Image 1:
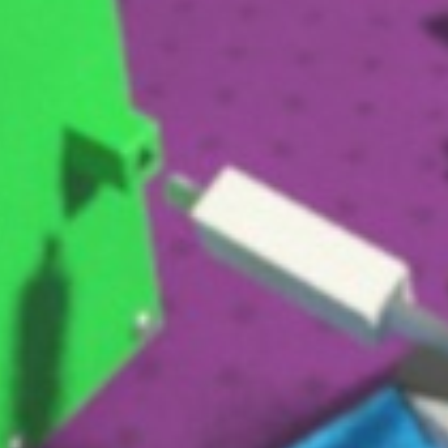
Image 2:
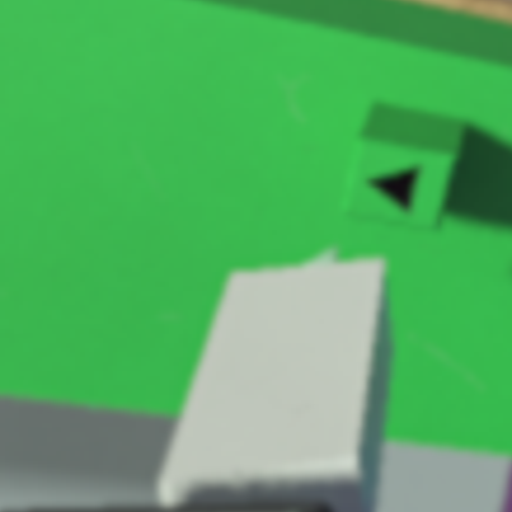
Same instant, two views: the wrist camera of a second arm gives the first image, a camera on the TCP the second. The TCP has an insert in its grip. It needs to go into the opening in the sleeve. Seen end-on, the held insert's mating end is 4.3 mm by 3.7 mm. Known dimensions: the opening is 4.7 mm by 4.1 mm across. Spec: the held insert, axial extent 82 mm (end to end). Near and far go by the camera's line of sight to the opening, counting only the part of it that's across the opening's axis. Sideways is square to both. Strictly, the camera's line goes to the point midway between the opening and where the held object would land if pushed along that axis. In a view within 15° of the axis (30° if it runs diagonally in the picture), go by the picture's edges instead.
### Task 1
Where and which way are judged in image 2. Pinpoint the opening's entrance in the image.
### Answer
(398, 186)
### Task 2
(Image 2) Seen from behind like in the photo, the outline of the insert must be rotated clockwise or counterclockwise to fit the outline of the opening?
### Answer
clockwise
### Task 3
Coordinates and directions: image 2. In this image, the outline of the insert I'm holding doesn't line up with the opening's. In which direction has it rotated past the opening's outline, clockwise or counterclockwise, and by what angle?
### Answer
Counterclockwise, 16°.
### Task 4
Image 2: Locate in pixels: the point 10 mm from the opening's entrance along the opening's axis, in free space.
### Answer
(386, 227)
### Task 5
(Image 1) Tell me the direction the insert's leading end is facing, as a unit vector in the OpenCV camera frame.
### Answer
[-0.82, -0.47, 0.33]
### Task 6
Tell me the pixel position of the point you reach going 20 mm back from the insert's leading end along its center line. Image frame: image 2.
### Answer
(300, 381)
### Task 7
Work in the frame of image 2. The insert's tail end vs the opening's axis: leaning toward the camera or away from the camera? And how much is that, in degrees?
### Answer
1° away
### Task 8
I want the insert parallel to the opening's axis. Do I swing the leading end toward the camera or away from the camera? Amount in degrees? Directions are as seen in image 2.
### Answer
1° away
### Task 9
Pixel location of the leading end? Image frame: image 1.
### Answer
(171, 184)
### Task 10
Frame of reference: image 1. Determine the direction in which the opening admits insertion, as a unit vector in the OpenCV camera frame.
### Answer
[-0.84, -0.41, 0.36]
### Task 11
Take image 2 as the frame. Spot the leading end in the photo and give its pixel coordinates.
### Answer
(325, 268)
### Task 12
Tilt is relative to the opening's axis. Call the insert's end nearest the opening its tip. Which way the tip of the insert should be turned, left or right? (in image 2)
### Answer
It should be turned to the right.
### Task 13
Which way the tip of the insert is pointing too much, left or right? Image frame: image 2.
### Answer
It points too much to the left.
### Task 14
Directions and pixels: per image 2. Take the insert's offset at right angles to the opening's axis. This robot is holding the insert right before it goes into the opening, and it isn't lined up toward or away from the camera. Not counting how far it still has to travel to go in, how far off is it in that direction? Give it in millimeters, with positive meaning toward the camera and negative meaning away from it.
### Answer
-5 mm
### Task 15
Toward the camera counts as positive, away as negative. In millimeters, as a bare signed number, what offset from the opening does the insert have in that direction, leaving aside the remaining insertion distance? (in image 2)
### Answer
-5
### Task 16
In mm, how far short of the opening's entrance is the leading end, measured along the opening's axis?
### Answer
10 mm
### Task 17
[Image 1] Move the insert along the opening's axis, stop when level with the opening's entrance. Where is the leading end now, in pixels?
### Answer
(119, 158)
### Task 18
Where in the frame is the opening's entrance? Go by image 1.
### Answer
(143, 160)
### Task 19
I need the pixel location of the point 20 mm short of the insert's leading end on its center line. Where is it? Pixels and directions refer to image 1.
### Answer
(281, 247)
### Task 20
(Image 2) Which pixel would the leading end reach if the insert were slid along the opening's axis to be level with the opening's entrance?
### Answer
(341, 226)
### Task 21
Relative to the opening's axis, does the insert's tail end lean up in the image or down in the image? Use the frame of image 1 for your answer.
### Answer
down
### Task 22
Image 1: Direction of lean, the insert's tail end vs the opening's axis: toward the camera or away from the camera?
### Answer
away
